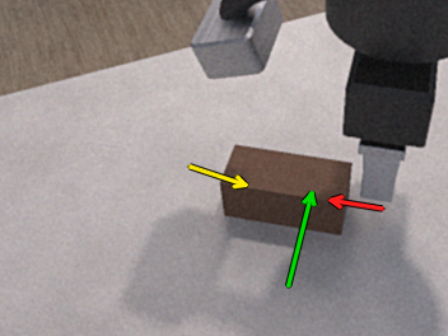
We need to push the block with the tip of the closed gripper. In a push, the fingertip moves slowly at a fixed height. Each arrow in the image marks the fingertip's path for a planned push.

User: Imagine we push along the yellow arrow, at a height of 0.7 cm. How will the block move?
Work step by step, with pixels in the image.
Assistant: The push goes from (190, 166) to (245, 185).
In the image, it goes mostly right.
The center of mass is at (287, 189). Projected to the push's height, it's at (287, 199).
The push's line passes through the center of mass.
Pushing right, through the center of mass, slides it with almost no turn.
Answer: It slides along with almost no turn.
